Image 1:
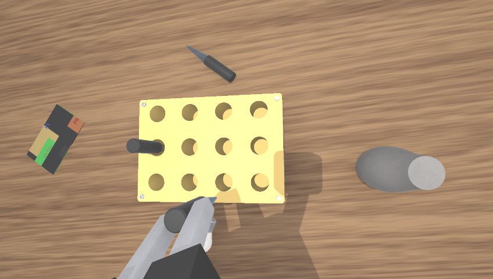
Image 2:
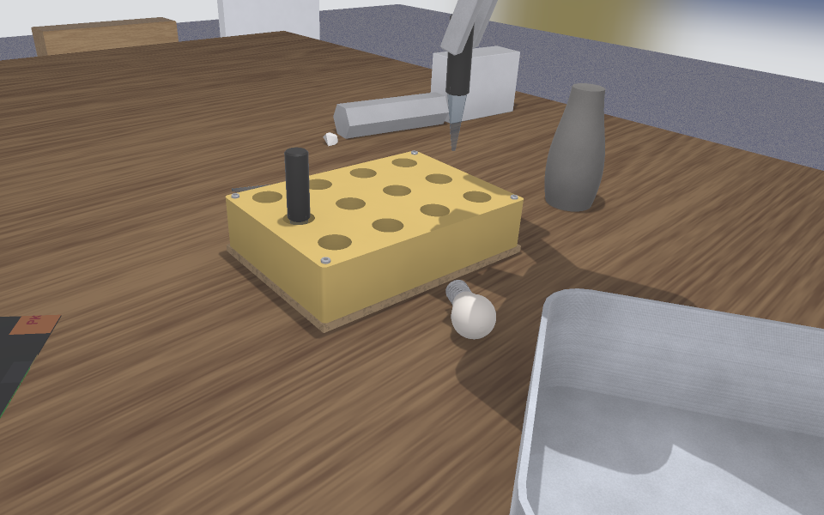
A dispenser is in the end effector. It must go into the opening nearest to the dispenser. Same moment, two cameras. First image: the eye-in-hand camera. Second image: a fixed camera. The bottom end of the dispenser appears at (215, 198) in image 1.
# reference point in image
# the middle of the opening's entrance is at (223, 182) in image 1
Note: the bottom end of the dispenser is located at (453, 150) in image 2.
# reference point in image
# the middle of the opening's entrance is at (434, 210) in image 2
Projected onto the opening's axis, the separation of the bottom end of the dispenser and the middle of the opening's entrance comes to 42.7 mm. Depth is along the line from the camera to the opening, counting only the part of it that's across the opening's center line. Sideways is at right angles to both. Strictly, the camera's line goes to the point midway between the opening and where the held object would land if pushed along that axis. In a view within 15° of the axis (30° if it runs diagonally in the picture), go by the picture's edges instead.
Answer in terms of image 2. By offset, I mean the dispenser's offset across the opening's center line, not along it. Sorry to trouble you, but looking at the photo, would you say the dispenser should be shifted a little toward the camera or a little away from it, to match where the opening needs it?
away
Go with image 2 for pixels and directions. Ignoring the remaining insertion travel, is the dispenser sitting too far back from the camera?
No.
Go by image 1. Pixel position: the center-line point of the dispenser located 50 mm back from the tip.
(194, 209)
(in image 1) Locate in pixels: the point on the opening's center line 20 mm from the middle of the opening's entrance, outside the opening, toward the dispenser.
(218, 184)
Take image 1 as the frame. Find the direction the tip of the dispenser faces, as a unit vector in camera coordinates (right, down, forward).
[0.14, 0.09, 0.99]
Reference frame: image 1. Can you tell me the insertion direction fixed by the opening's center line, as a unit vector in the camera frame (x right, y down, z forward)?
[0.14, 0.07, 0.99]
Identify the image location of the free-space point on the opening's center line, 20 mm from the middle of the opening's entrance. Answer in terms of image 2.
(437, 181)
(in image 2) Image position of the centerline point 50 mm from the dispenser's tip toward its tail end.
(459, 66)
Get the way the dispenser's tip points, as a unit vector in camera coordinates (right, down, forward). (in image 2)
[-0.04, 0.88, 0.47]
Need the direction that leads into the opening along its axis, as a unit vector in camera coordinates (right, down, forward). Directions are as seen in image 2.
[-0.05, 0.88, 0.47]
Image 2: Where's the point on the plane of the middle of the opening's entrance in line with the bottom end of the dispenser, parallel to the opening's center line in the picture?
(448, 214)
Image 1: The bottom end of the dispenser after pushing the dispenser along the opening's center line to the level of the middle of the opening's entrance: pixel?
(226, 191)
